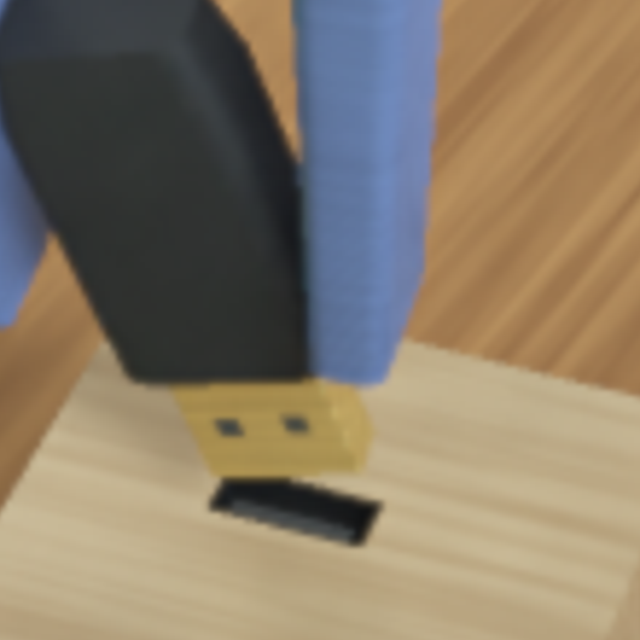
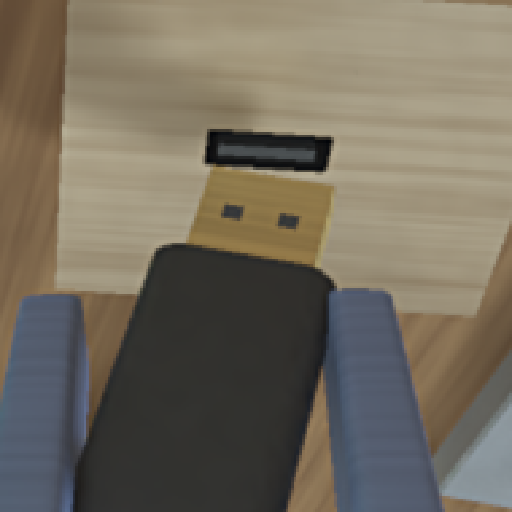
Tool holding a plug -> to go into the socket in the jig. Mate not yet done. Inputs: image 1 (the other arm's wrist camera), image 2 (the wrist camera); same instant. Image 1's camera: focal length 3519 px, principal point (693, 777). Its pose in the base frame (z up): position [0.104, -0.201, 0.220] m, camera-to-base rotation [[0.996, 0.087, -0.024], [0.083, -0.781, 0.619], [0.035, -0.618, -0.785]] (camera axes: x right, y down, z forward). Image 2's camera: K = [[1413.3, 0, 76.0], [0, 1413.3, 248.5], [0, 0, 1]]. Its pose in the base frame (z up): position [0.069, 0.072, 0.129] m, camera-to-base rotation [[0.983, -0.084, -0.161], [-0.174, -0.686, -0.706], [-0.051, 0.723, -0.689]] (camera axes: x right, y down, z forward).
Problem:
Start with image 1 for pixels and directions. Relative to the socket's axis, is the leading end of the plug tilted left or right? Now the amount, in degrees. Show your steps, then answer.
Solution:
Leading end at (294, 455)
30 mm back along its center line: (156, 156)
If it were straight, that would be at (270, 148)
The difference has a component of 115.0 px left
At about 14.95 px/mm, that's 115.0 / 14.95 = 7.7 mm
Its tail end leans asin(7.7 / 30) = 15° that way, so its leading end points right
So: right, 15 deg
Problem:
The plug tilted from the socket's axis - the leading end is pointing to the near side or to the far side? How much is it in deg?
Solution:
near side, 2 deg
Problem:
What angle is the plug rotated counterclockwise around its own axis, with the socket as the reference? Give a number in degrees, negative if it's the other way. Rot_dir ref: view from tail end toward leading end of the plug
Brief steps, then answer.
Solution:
Across its leading end, its midline runs from (220, 457) to (370, 454)
Matched to the socket, that would run from (223, 450) to (367, 461)
So it's rolled about 7° counterclockwise
So: 7
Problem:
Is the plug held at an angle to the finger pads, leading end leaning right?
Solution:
yes
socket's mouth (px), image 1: (295, 506)
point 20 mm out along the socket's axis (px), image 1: (280, 314)
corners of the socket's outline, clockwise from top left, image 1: (230, 463), (385, 502), (361, 549), (205, 509)
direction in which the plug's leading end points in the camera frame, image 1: [0.22, 0.60, 0.77]
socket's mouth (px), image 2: (268, 151)
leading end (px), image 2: (272, 189)
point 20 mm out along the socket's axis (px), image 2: (277, 302)
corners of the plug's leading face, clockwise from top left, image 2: (212, 163), (336, 183), (333, 215), (212, 195)
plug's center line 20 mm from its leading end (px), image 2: (224, 350)
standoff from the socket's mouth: 5.5 mm
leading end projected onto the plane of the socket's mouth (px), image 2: (270, 151)
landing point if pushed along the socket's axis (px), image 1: (298, 506)
